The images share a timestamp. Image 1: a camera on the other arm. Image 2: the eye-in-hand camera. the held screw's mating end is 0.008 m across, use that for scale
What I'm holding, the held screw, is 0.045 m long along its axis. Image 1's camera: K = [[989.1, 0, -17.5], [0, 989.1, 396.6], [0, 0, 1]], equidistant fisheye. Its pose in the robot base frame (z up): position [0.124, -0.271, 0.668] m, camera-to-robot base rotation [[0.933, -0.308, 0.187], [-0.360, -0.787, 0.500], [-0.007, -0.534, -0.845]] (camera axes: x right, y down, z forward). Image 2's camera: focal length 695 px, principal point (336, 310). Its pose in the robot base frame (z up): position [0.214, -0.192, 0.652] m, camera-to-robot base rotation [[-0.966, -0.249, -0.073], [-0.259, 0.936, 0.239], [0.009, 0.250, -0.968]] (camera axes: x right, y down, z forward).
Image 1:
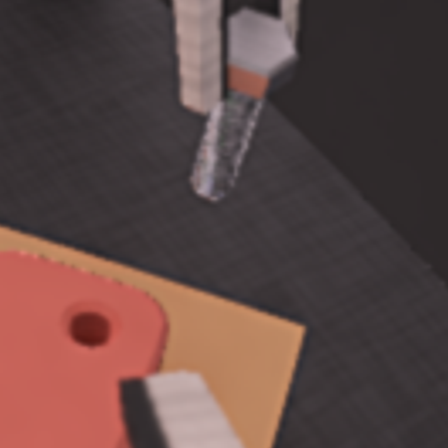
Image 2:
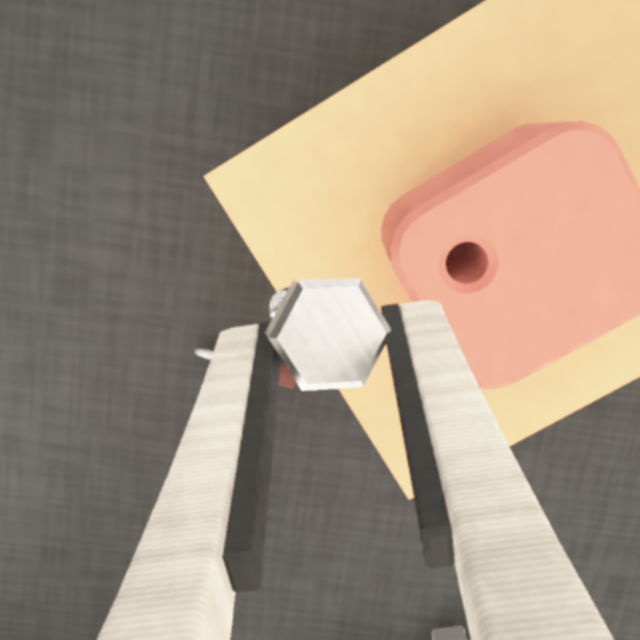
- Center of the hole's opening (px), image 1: (90, 324)
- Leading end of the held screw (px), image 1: (211, 182)
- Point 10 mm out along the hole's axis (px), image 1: (95, 291)
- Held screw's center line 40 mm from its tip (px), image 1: (252, 56)
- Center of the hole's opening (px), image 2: (468, 264)
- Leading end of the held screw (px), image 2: (291, 308)
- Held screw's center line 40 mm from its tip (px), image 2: (326, 331)
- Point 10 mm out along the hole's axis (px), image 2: (479, 274)
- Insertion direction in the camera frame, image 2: [-0.01, -0.25, 0.97]
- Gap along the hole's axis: 14.3 mm
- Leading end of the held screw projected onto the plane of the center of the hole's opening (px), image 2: (295, 290)
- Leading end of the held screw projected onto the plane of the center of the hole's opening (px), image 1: (199, 230)
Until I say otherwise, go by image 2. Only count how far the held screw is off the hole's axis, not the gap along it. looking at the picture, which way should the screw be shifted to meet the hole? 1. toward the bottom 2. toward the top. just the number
2
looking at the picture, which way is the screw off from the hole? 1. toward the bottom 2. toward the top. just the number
1
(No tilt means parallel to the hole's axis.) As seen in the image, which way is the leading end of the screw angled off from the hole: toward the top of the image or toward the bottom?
bottom
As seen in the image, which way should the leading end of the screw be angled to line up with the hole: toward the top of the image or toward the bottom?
top
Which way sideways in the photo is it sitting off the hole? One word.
left
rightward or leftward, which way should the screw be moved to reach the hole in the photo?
rightward
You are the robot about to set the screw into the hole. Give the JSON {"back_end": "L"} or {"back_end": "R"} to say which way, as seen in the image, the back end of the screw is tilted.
{"back_end": "R"}
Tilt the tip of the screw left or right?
Right
